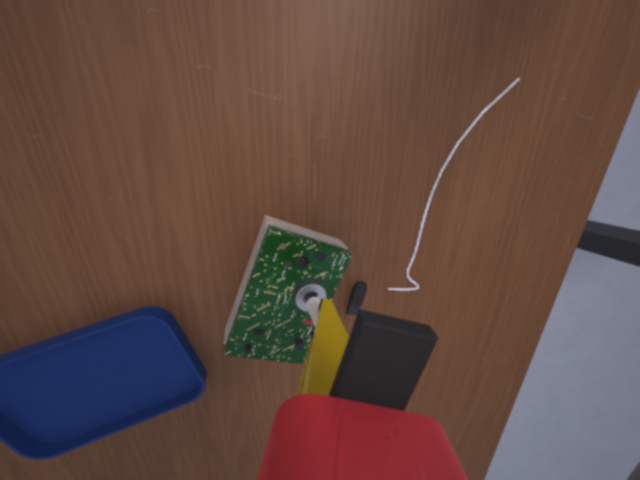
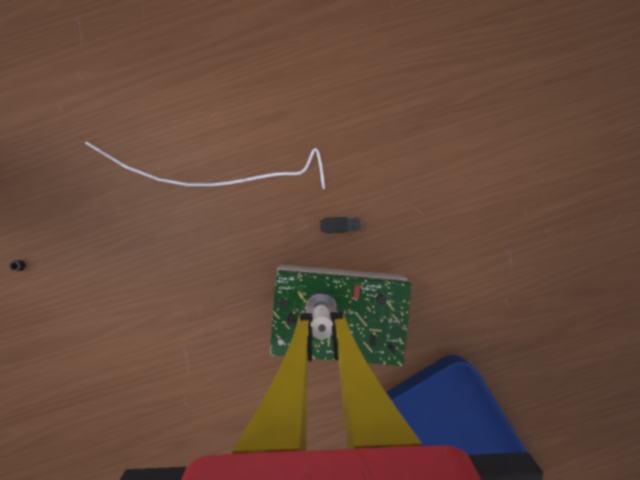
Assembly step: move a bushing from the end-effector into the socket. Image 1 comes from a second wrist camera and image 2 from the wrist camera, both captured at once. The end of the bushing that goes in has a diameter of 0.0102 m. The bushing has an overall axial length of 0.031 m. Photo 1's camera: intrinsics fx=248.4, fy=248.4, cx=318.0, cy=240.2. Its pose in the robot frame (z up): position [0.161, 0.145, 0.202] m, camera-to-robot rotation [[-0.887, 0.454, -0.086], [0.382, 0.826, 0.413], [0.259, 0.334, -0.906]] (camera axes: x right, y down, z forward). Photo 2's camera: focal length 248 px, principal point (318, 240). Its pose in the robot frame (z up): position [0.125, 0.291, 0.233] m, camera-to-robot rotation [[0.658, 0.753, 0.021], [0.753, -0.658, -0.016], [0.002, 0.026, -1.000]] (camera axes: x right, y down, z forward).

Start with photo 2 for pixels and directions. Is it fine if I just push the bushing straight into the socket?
Yes. It's lined up and straight, so guide it straight in.
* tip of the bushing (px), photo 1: (313, 303)
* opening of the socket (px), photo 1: (311, 298)
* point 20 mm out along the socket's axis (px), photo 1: (318, 314)
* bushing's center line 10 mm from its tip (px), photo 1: (316, 311)
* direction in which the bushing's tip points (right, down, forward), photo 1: [-0.26, -0.33, 0.91]
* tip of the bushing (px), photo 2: (321, 311)
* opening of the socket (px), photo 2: (321, 309)
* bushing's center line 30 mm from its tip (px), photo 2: (321, 327)
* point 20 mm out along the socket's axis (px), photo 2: (321, 318)
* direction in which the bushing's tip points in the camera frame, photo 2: [0.00, -0.03, 1.00]
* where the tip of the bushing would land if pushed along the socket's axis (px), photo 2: (321, 309)
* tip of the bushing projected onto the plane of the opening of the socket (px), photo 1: (311, 298)
